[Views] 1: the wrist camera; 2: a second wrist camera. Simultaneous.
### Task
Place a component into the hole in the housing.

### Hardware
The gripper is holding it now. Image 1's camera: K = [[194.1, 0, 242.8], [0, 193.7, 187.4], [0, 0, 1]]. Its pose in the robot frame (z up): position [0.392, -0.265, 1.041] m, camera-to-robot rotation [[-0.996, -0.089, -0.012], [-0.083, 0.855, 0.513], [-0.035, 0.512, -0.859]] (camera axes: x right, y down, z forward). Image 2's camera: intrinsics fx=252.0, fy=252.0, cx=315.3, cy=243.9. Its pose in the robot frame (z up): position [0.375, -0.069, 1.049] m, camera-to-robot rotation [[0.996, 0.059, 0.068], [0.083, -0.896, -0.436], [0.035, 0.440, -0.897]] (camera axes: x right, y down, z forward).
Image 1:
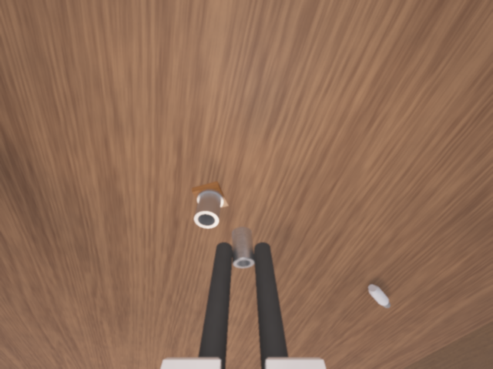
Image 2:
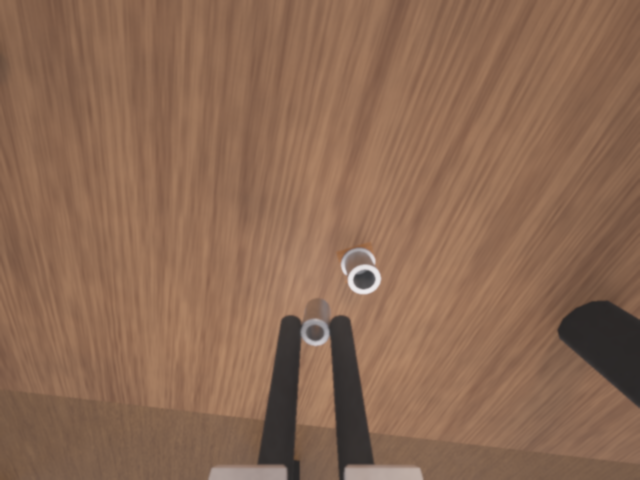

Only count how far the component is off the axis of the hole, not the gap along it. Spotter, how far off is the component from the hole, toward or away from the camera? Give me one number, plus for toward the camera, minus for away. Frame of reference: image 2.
-2.5 mm
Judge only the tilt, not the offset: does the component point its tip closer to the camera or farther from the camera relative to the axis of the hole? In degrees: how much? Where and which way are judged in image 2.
farther, 7°
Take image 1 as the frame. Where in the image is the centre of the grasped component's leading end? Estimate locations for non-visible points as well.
(241, 232)
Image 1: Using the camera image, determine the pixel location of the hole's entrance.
(206, 220)
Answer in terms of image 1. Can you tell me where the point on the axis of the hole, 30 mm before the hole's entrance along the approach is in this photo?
(200, 251)
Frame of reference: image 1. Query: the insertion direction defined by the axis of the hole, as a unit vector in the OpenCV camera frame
[0.00, -0.61, 0.80]
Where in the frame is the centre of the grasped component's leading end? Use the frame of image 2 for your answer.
(317, 309)
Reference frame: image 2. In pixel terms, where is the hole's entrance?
(364, 279)
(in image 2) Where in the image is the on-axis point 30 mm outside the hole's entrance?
(374, 306)
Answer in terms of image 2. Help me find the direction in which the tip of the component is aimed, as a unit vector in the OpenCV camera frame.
[0.06, -0.23, 0.97]
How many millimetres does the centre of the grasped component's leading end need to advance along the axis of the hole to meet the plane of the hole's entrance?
20.2 mm
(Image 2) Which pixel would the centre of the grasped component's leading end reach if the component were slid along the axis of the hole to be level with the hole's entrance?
(317, 291)
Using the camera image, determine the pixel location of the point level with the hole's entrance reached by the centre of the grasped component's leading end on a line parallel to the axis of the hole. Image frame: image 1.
(241, 212)
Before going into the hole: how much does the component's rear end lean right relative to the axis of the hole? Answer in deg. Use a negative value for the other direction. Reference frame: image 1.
4
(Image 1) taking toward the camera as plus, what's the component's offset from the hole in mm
+12.4 mm
